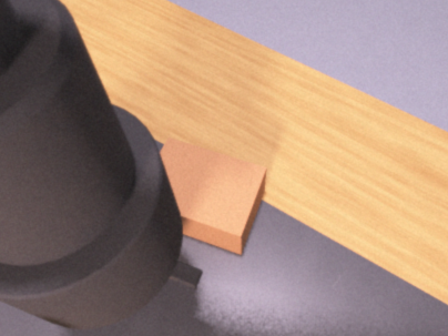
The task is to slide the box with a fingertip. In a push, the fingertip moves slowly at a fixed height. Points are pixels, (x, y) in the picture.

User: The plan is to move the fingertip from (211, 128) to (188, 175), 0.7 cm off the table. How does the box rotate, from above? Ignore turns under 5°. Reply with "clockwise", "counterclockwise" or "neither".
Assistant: counterclockwise

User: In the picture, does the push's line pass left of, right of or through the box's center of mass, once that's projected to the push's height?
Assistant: Left of it

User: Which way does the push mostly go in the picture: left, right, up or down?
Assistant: down
